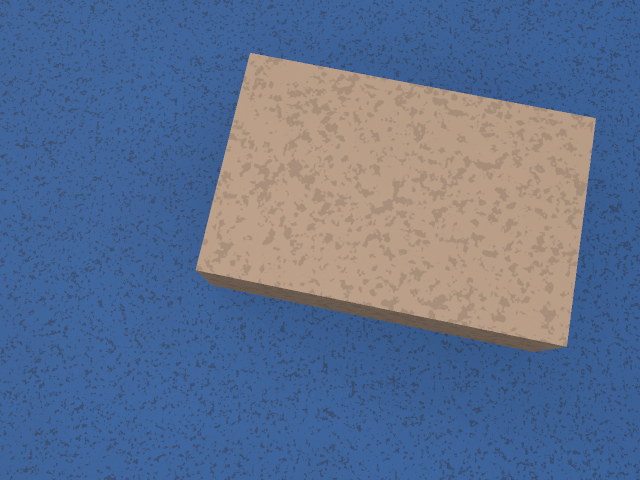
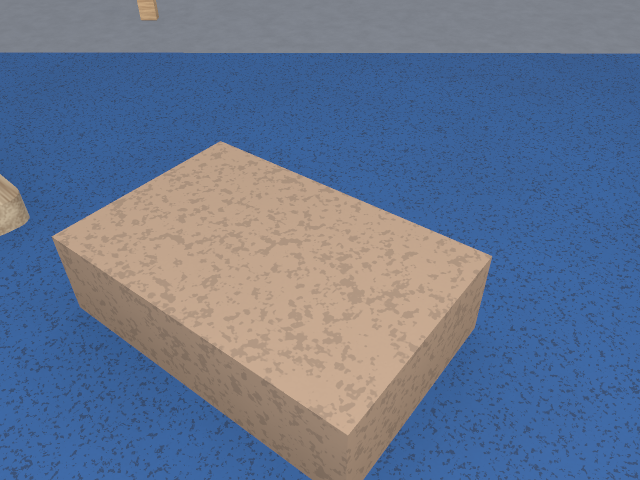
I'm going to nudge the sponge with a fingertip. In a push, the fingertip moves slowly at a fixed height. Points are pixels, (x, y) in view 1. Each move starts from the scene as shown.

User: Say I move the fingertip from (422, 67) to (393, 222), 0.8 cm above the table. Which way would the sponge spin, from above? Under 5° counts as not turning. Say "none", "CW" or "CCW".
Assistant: none

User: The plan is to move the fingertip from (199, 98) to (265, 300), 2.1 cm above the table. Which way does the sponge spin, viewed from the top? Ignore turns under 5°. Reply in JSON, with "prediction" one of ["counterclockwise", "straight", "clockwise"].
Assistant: {"prediction": "counterclockwise"}

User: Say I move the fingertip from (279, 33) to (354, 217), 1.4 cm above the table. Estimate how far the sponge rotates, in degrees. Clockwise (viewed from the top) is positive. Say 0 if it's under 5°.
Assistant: -26

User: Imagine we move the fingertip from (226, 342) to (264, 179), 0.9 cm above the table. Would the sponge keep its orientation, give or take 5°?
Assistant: No.

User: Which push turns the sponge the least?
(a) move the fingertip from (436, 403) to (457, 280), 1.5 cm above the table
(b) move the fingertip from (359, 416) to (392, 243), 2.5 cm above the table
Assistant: (b)

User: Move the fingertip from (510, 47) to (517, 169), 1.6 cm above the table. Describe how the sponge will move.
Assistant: It slides, and turns clockwise by about 15° (seen from above).
